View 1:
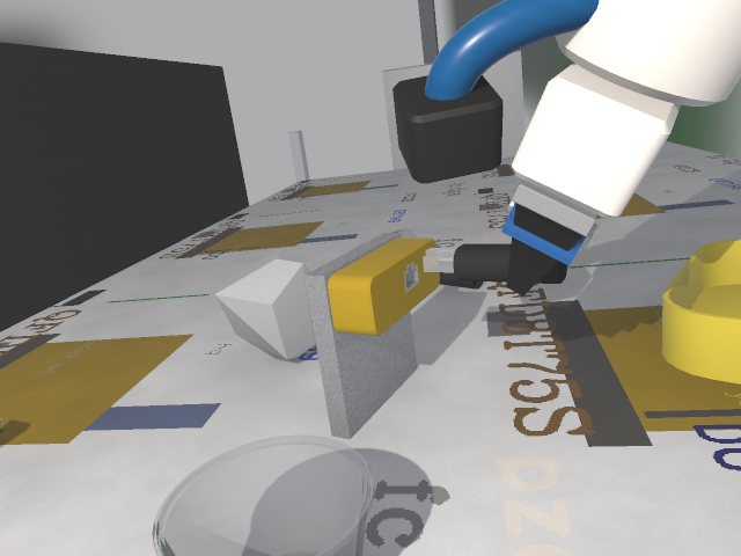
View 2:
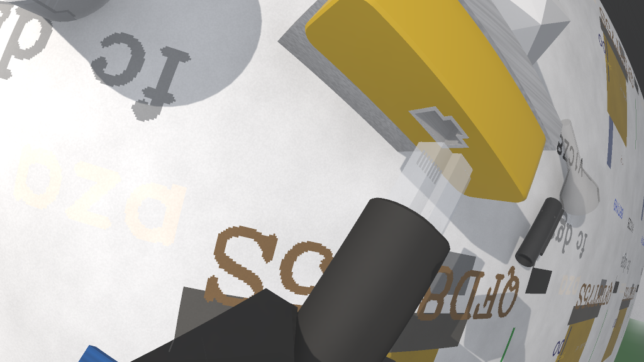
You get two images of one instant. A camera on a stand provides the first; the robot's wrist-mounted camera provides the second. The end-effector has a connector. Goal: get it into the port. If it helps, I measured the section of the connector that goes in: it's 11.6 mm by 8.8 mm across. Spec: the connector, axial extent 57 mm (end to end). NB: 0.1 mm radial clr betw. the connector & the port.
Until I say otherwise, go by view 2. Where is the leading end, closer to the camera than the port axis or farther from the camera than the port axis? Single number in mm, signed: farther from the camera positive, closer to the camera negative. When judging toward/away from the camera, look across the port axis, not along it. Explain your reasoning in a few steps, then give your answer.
View 2: leading end at [446, 159], port at [439, 129]
View 1: leading end at [428, 261], port at [411, 278]
Let g be the gap along the axis, d the offset away from view 2's camera, and s the offset to the right in view 2
s ≈ 4.4 mm
In view 2 it looks 4.7 mm out along the axis: 0.86 g + 0.5 d - 0.02 s = 4.7
In view 1 it looks -7.5 mm across the axis (down is positive): 0.54 d - 0.84 s = -7.5
Solving: g = 9.7 mm, d = -7.0 mm
Answer: -7.0
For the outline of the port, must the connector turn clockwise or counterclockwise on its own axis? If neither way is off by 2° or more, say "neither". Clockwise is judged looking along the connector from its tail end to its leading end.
Counterclockwise
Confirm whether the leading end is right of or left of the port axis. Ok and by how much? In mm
Right, 4.4 mm
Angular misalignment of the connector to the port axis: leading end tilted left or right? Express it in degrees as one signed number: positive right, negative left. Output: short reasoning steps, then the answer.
Leading end at [446, 159]
30 mm back along its center line: [370, 292]
If it were straight, that would be at [370, 292]
The difference has a component of 0.0 px right
At about 5.45 px/mm, that's 0.0 / 5.45 = 0.0 mm
Its tail end leans asin(0.0 / 30) = 0° that way
Answer: 0
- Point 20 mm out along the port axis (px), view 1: [453, 279]
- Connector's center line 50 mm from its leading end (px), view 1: [544, 263]
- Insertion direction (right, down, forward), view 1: [-0.87, -0.03, 0.50]
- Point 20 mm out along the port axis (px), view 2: [399, 200]
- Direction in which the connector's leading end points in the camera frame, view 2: [0.54, -0.82, 0.20]
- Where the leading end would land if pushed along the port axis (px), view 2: [463, 123]
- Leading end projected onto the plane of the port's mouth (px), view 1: [408, 261]
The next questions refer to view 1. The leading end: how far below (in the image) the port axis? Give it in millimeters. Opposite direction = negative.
-7.6
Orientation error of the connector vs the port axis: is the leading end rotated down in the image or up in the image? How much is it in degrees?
0°
